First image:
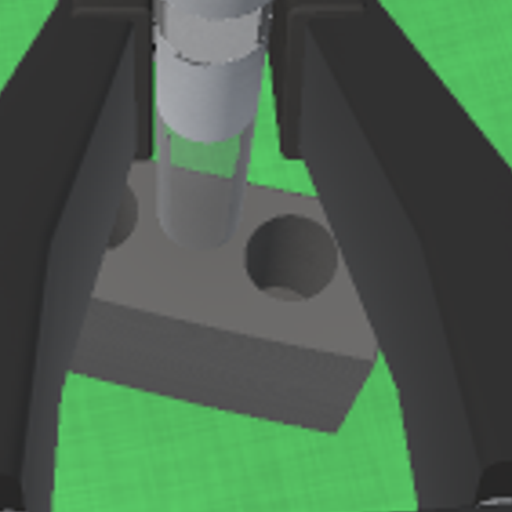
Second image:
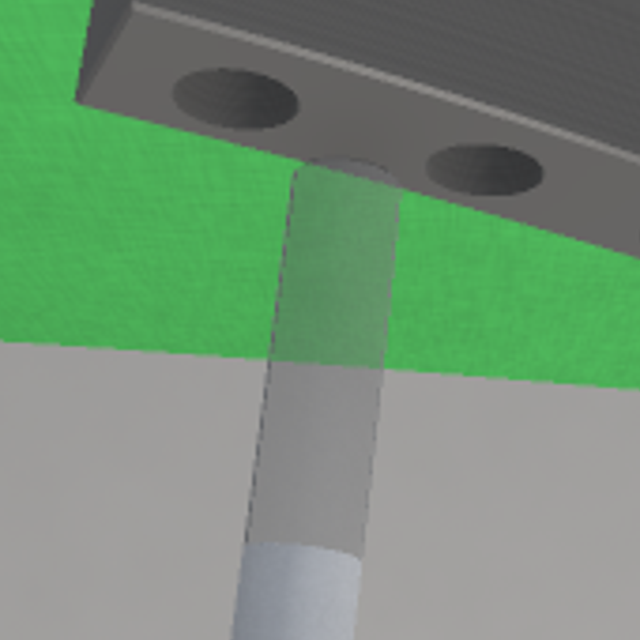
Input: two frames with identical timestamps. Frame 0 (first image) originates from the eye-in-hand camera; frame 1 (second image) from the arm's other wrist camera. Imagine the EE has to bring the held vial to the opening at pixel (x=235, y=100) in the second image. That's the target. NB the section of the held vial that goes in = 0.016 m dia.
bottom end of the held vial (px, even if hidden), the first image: (199, 213)
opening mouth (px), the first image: (291, 257)
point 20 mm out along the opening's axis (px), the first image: (298, 223)
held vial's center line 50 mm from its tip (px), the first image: (206, 110)
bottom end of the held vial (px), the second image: (347, 178)
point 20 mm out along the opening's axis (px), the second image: (219, 228)
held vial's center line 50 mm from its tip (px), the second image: (307, 513)
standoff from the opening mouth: 6.3 mm
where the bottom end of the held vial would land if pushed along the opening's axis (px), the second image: (350, 141)
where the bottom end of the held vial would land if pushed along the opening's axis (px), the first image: (199, 224)
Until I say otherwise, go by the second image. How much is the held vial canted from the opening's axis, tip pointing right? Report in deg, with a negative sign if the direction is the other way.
1
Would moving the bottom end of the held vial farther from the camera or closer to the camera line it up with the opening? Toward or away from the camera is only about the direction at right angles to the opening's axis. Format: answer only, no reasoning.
closer
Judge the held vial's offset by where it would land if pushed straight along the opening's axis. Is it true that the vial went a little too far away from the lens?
Yes
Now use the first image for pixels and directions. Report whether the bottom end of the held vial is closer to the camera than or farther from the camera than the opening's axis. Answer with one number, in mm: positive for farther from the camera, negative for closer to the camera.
5.2
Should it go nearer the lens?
Yes
